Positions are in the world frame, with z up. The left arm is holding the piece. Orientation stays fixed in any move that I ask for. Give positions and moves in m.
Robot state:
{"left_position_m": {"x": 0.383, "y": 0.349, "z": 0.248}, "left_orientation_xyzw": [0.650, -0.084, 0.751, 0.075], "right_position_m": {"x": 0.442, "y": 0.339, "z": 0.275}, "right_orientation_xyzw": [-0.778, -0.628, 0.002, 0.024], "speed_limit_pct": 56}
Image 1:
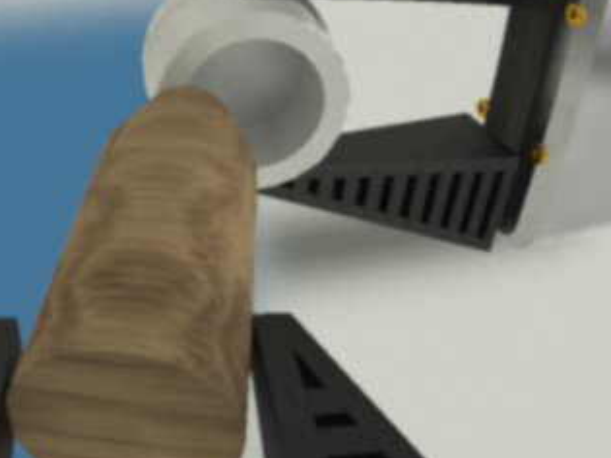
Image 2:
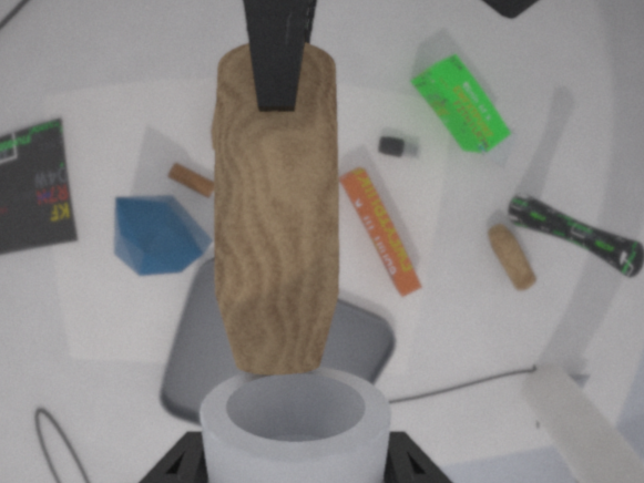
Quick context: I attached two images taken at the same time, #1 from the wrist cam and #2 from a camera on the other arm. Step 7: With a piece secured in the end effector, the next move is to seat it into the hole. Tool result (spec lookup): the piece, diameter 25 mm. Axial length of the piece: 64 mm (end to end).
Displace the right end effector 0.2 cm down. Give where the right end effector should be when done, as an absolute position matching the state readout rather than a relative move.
{"x": 0.442, "y": 0.339, "z": 0.273}
